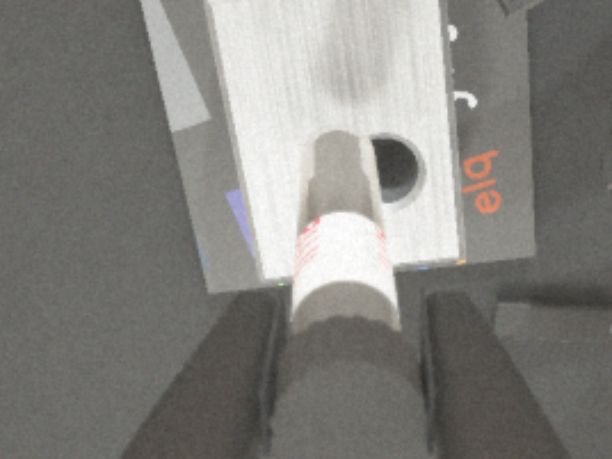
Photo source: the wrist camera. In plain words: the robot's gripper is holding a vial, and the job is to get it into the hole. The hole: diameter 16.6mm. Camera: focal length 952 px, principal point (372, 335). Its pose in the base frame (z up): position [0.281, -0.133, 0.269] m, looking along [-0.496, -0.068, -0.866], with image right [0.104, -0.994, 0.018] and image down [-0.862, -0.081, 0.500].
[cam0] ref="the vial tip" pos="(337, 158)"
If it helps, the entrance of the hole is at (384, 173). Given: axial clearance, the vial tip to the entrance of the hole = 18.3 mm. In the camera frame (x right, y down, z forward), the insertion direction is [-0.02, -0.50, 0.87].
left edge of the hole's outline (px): (349, 174)
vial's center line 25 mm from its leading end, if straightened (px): (336, 202)
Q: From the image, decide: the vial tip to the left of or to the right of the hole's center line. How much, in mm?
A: 10.3 mm left
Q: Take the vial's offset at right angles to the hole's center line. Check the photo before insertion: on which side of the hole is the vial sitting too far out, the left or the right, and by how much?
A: The left, 10.3 mm
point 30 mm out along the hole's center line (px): (388, 224)
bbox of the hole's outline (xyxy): [349, 140, 418, 206]
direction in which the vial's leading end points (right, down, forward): [-0.05, -0.50, 0.87]
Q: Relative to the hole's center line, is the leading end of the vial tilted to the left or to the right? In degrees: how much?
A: 1.6° left
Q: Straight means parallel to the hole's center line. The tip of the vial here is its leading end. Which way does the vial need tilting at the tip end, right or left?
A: Right
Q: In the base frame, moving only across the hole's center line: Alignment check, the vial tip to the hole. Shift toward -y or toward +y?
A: -y
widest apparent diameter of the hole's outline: 70 px
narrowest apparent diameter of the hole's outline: 66 px
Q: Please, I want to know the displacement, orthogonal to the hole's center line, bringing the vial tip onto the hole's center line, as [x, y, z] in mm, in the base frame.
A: [-9.2, -11.6, 0.0]
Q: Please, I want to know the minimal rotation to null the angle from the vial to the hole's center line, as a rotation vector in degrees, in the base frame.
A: [-2, 0, 0]
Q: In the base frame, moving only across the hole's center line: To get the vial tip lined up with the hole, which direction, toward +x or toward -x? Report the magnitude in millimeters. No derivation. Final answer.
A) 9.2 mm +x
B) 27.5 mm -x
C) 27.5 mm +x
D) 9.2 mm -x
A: D
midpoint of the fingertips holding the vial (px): (352, 315)
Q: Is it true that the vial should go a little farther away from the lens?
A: Yes
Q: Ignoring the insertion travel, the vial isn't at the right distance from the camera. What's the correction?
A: Move it farther from the camera.
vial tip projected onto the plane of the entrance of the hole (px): (338, 131)
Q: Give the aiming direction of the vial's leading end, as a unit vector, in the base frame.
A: [0.00, 0.03, -1.00]
